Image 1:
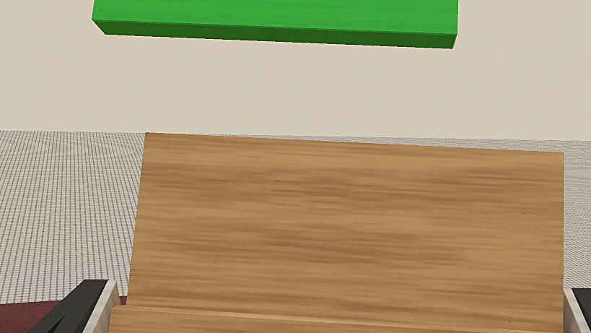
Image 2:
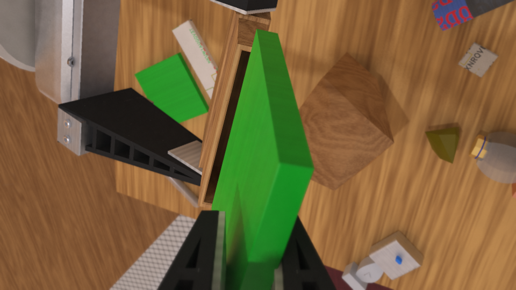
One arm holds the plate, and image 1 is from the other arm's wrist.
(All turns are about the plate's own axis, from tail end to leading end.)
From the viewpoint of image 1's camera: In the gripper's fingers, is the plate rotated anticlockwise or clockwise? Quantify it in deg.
13° anticlockwise
